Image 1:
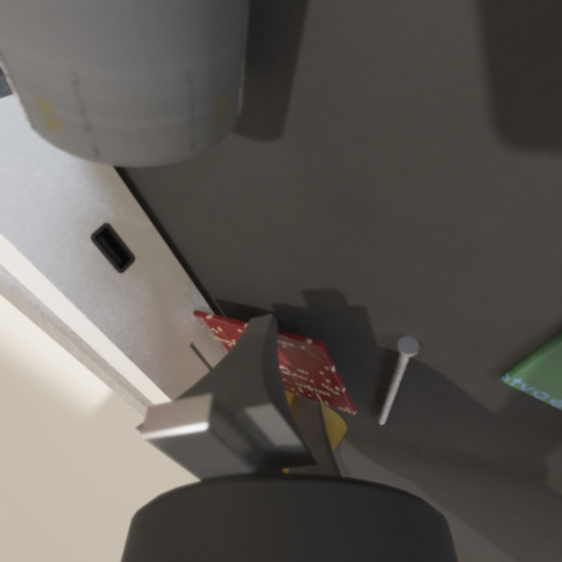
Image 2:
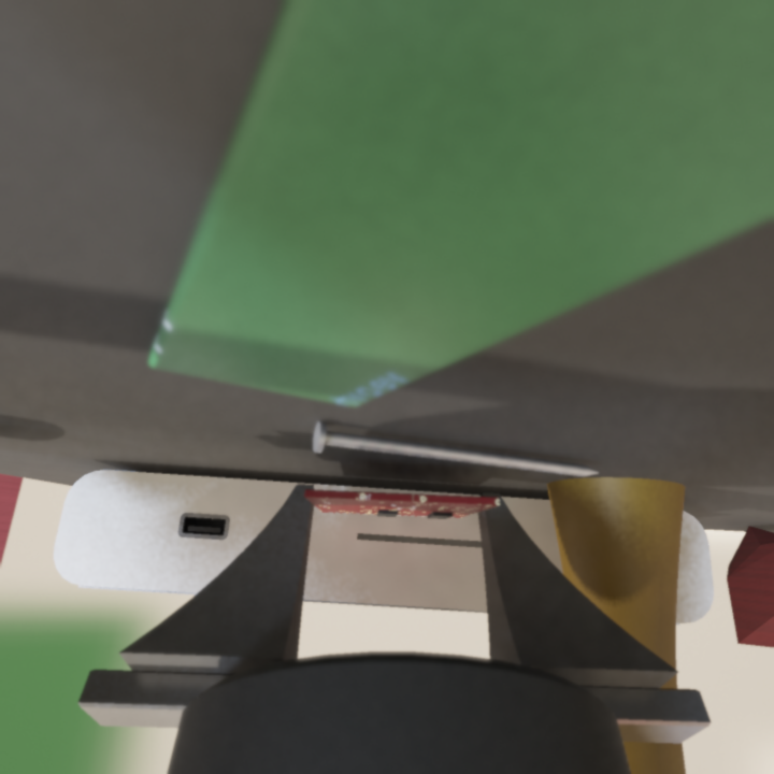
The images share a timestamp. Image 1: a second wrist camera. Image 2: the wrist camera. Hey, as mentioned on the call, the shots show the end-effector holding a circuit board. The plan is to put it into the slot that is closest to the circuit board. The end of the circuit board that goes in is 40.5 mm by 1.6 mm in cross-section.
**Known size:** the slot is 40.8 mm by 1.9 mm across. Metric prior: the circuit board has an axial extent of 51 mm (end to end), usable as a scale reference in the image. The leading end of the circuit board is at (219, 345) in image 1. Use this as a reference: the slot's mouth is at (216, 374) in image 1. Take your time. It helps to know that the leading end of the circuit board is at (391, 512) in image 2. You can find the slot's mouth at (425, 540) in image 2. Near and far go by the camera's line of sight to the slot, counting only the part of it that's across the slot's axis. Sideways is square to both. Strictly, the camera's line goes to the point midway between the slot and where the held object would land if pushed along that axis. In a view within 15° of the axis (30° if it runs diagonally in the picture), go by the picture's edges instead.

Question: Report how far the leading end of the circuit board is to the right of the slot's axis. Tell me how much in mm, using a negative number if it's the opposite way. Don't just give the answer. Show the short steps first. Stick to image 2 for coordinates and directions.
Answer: Leading end at (391, 512), slot at (425, 540)
Gap along the axis ≈ 2.9 mm
Pushed straight in, it lands at (390, 513)
Its miss has a component of 34.5 px left
Scale that way ≈ 3.32 px/mm
Offset = 34.5 / 3.32 = 10.4 mm
=> -10.4
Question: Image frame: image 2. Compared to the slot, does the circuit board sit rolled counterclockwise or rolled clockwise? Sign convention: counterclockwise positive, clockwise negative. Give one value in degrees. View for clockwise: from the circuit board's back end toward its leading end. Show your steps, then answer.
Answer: Across its leading end, its midline runs from (323, 509) to (458, 515)
Matched to the slot, that would run from (323, 508) to (458, 517)
So it's rolled about 1° counterclockwise
=> 1
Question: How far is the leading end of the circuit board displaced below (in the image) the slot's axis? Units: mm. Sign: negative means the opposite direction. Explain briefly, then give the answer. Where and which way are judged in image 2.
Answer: Leading end at (391, 512), slot at (425, 540)
Gap along the axis ≈ 2.9 mm
Pushed straight in, it lands at (390, 513)
Its miss has a component of 27.4 px toward the top of the picture
Scale that way ≈ 3.44 px/mm
Offset = 27.4 / 3.44 = 8.0 mm
=> -8.0
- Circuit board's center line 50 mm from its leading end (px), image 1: (338, 381)
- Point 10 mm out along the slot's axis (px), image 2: (429, 540)
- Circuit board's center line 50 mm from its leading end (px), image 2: (402, 497)
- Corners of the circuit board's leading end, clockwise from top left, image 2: (323, 507), (458, 512), (458, 518), (323, 512)
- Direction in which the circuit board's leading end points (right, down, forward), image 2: [-0.04, 0.29, 0.96]
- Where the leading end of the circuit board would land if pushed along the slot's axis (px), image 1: (214, 343)
